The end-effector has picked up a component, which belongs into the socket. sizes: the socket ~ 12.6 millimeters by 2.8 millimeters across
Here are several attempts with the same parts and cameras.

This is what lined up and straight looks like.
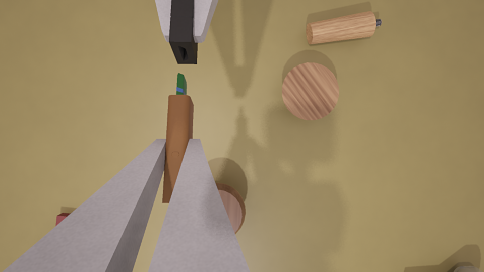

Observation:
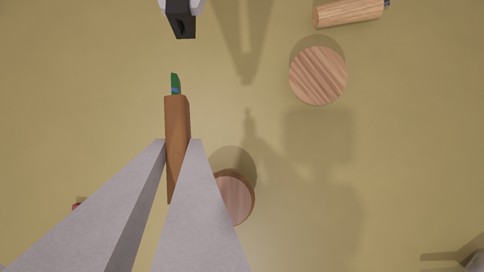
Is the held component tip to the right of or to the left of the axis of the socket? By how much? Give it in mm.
1.4 mm left
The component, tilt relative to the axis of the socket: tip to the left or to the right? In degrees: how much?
4° left
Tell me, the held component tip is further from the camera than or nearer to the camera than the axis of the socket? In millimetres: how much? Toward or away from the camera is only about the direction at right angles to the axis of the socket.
1.1 mm further
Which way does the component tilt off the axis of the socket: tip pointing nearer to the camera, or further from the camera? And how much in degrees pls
1° nearer
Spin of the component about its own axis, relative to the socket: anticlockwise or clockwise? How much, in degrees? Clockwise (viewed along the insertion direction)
3° clockwise
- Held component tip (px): x=176, y=77
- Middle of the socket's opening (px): x=181, y=26
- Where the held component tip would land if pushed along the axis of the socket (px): x=178, y=27
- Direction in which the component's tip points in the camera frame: [-0.09, -0.98, 0.20]

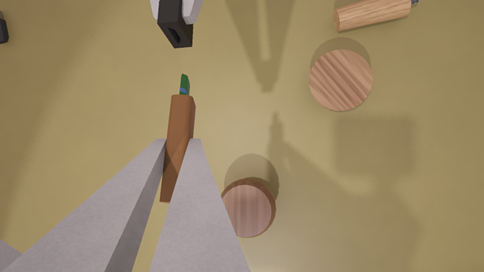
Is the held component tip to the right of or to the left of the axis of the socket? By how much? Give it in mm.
5.6 mm right
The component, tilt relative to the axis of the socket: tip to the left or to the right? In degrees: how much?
2° right
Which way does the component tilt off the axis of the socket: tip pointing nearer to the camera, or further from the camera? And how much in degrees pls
0°
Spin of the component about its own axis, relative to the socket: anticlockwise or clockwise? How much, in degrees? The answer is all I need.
11° clockwise
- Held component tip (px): x=186, y=79
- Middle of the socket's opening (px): x=175, y=36
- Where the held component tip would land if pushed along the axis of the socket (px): x=188, y=37
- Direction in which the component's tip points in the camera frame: [0.04, -0.96, 0.27]

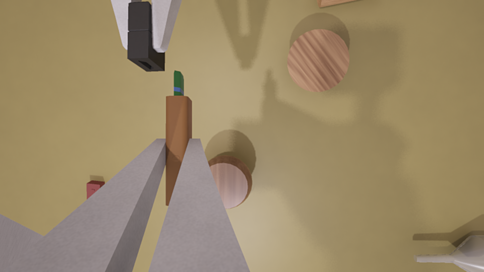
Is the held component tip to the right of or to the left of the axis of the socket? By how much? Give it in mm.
13.0 mm right
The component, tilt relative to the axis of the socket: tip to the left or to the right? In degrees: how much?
1° left
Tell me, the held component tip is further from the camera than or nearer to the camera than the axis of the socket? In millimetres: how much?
14.0 mm nearer
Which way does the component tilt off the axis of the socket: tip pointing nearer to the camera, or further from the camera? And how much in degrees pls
1° nearer
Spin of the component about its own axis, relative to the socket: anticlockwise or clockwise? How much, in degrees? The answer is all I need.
7° clockwise
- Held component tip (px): x=179, y=73
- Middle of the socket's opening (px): x=147, y=65
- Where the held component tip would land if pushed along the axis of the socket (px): x=179, y=57
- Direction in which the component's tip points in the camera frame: [-0.01, -1.00, 0.05]

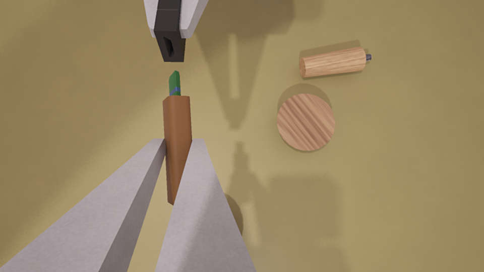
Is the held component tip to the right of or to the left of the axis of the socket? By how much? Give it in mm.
3.0 mm right
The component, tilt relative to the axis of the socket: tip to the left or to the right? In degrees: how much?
9° left
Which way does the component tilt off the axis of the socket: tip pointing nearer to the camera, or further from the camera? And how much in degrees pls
20° nearer
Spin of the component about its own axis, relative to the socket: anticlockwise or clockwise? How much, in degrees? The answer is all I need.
24° clockwise
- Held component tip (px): x=174, y=74
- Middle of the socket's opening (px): x=169, y=47
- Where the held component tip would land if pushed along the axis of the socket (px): x=177, y=47
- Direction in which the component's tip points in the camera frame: [-0.06, -1.00, 0.05]

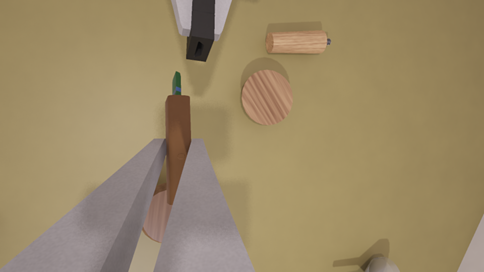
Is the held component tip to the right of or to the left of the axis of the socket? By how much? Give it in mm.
8.7 mm left
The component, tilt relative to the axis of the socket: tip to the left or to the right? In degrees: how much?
4° left
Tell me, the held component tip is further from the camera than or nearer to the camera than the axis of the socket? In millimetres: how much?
2.7 mm further
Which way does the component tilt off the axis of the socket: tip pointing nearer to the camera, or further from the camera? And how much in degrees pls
5° nearer
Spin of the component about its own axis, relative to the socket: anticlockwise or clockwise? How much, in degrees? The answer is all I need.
3° clockwise
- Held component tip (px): x=176, y=75
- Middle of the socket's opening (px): x=199, y=50
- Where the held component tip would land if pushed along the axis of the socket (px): x=177, y=51
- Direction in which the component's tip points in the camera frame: [-0.05, -0.99, 0.13]

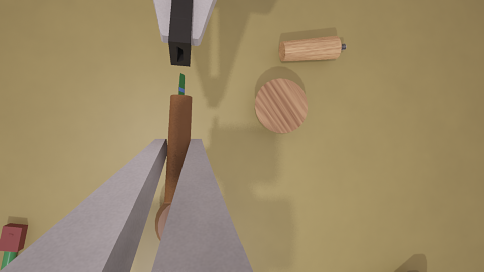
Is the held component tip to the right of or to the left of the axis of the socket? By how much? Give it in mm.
1.5 mm right
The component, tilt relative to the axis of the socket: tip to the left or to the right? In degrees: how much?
1° left
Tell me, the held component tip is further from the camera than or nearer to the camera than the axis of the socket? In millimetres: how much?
1.1 mm nearer
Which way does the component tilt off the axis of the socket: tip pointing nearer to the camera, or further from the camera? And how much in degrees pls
3° nearer
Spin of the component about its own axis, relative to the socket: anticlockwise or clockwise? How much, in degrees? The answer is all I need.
4° clockwise
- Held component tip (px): x=182, y=78
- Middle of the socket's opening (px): x=180, y=55
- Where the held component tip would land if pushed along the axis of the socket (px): x=183, y=54
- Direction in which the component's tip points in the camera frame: [-0.01, -0.97, 0.24]

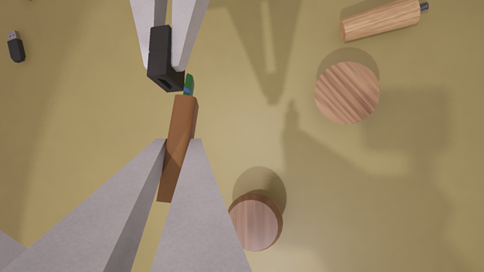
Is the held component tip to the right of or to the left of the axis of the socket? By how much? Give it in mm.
10.3 mm right
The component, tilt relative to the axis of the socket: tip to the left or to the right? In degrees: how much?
6° right
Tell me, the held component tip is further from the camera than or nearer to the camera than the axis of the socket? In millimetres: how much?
11.2 mm nearer
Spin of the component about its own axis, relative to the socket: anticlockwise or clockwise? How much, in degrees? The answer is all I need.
15° clockwise
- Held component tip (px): x=191, y=78
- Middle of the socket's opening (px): x=166, y=84
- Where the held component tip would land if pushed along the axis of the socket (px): x=191, y=75
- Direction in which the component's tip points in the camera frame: [0.11, -0.96, 0.24]
